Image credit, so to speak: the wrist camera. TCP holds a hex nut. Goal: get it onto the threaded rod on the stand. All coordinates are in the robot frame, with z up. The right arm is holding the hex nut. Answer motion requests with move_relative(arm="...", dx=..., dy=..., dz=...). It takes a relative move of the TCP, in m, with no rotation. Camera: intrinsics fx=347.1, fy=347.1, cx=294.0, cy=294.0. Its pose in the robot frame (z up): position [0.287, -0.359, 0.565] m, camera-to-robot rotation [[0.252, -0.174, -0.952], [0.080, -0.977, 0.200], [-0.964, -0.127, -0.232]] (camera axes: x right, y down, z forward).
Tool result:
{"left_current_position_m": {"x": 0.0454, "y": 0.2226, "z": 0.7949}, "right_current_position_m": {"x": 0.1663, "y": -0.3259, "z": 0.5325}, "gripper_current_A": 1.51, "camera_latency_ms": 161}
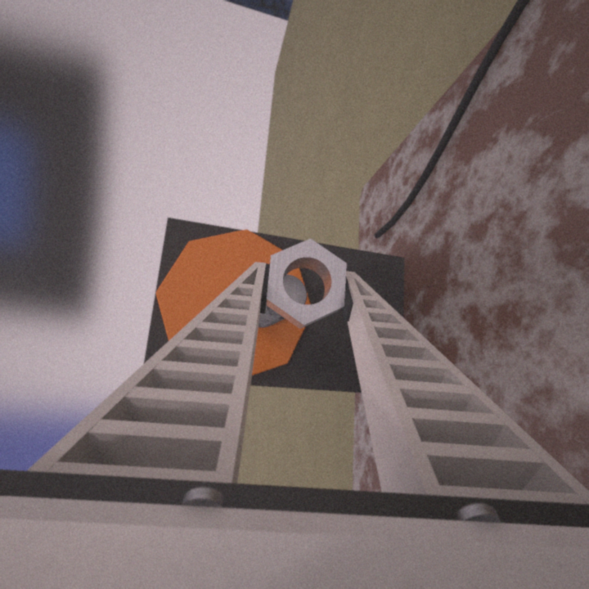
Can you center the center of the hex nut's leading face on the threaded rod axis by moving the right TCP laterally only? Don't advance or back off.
move_relative(arm="right", dx=0.0000, dy=-0.0022, dz=0.0051)

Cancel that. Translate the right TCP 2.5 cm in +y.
move_relative(arm="right", dx=0.0000, dy=0.0250, dz=0.0000)
